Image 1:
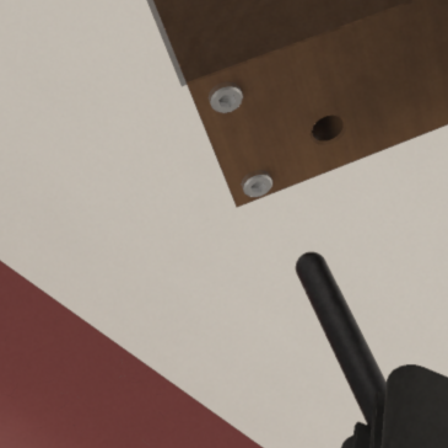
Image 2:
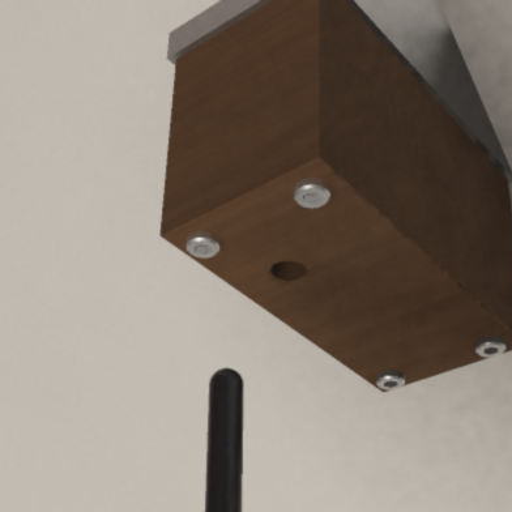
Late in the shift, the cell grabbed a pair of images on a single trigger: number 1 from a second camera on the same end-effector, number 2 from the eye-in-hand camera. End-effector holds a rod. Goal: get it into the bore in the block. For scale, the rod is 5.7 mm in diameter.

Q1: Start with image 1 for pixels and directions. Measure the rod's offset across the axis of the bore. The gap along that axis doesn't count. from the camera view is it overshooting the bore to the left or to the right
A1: to the left
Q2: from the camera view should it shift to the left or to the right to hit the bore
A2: to the right
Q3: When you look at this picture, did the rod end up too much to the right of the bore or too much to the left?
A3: left
